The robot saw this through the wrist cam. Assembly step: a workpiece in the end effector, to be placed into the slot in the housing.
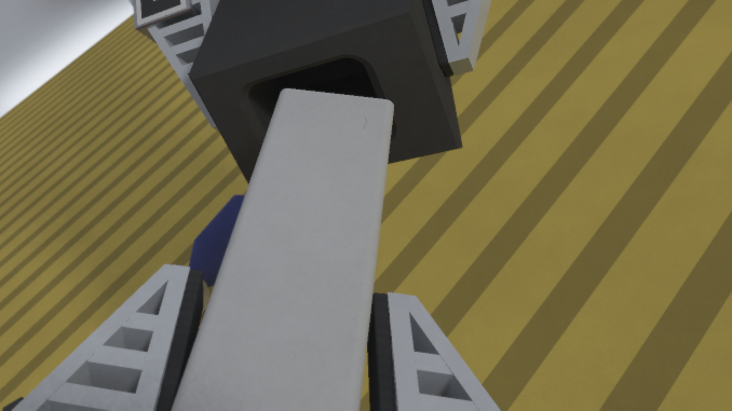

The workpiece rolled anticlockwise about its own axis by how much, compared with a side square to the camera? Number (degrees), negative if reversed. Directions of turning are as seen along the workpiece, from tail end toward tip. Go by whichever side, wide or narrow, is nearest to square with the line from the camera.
+7
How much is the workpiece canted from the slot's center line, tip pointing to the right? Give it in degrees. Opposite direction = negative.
+5
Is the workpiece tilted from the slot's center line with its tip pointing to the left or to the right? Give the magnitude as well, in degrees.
Right, 5°
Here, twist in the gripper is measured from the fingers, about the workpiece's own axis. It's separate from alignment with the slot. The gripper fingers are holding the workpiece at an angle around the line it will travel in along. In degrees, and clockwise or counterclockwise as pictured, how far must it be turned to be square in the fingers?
3 degrees, clockwise
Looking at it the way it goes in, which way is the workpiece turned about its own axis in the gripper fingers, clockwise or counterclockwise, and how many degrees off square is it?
3° counterclockwise
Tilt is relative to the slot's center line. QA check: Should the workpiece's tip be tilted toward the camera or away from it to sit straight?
The tip should be tilted 3° away from the camera.
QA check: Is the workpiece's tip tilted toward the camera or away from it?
The tip is tilted 3° toward the camera.
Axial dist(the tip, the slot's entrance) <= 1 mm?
No
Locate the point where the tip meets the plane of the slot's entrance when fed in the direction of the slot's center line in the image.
(336, 100)
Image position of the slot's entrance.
(316, 115)
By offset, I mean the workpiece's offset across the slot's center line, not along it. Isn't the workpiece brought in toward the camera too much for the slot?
Yes
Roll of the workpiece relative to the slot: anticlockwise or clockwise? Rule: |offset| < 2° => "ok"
Clockwise
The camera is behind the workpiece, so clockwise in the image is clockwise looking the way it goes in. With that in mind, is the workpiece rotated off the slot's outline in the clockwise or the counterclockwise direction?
It's rotated off in the clockwise direction.
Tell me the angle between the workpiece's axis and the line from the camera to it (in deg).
39°
